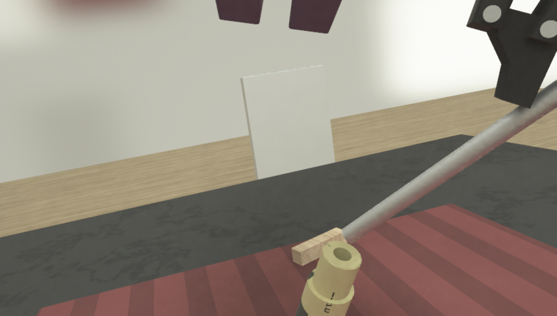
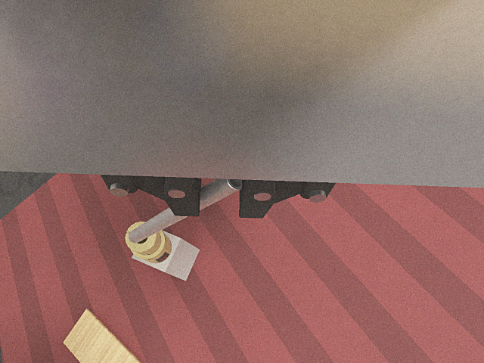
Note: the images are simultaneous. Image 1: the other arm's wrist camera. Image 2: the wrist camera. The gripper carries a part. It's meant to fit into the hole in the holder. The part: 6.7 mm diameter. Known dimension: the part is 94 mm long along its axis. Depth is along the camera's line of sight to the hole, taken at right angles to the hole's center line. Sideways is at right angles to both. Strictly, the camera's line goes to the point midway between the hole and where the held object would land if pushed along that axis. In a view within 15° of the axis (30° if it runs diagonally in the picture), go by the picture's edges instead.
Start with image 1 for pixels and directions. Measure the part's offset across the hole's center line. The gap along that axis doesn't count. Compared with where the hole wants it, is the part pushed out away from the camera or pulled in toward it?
Pulled in

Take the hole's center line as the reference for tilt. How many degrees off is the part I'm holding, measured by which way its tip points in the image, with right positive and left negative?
-30°

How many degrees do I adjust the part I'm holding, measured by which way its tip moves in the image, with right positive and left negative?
30°
